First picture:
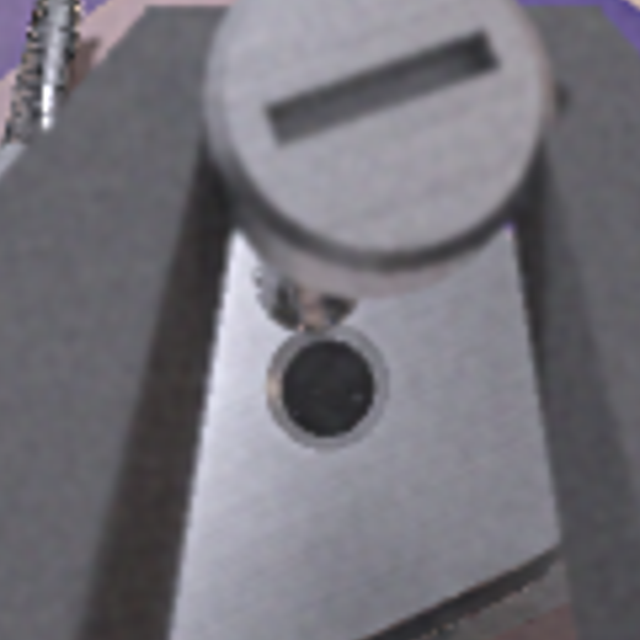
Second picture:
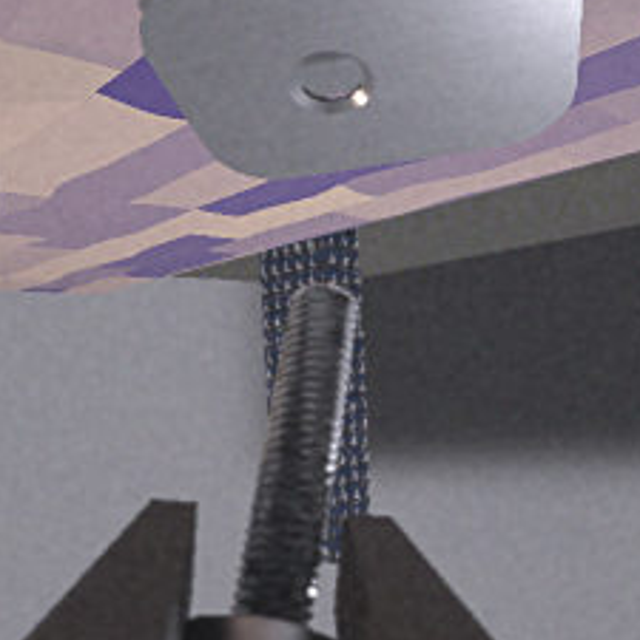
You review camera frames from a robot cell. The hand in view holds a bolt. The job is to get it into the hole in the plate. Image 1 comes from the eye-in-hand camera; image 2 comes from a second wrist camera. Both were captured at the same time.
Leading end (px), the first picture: (307, 278)
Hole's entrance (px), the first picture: (327, 384)
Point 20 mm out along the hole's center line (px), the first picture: (323, 334)
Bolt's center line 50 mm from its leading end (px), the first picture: (355, 158)
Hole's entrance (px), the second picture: (330, 84)
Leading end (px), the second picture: (325, 302)
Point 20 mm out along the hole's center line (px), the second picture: (325, 171)
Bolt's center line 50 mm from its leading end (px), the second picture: (277, 584)
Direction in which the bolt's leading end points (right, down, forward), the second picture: [0.17, -0.87, 0.46]
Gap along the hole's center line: 49.0 mm
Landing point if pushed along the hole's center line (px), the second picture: (336, 70)
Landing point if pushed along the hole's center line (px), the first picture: (321, 413)

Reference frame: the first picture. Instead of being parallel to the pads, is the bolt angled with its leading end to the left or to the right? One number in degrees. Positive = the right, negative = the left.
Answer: -7

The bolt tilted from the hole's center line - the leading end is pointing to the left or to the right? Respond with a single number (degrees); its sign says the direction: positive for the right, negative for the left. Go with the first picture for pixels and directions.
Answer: -5

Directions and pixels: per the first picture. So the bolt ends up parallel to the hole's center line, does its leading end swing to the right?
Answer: Yes

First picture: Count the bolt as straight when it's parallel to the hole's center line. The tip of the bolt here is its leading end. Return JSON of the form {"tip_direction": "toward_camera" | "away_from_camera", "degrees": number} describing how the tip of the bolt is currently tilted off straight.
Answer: {"tip_direction": "away_from_camera", "degrees": 12}

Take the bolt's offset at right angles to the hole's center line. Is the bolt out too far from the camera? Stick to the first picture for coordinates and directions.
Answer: No
